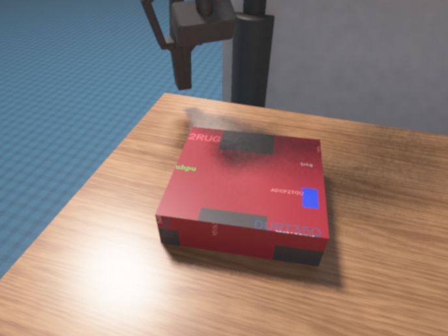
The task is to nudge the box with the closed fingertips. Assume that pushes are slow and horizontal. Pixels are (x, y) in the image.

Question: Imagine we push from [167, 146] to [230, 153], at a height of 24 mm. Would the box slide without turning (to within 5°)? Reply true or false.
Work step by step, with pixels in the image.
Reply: In the image, it goes mostly right.
The center of mass is at [246, 187]. Projected to the push's height, it's at [247, 182].
The push's line passes above the center of mass.
Pushing right, above the center of mass, turns it clockwise.
Answer: false
